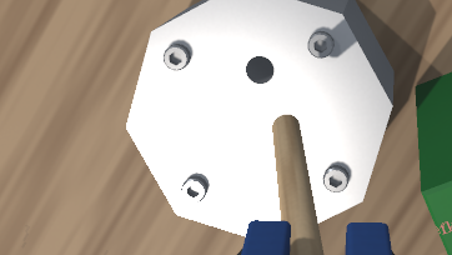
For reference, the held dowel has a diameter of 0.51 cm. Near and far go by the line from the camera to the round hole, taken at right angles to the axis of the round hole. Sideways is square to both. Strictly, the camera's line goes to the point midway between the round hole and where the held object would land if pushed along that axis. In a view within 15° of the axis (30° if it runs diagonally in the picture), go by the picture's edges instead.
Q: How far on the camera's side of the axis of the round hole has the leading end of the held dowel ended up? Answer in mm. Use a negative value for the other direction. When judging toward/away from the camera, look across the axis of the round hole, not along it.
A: -0.4
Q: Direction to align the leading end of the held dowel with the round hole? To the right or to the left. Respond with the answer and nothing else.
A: left
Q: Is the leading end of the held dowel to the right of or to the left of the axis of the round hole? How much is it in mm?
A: 10.1 mm right
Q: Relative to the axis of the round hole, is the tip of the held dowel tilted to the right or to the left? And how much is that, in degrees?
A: 14.5 degrees left
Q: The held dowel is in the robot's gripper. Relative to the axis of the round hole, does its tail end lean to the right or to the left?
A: right
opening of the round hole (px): (259, 70)
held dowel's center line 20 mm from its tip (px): (294, 187)
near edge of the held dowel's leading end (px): (292, 115)
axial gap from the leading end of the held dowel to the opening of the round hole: 16.6 mm
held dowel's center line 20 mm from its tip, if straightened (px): (262, 179)
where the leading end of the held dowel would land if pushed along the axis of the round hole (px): (300, 95)
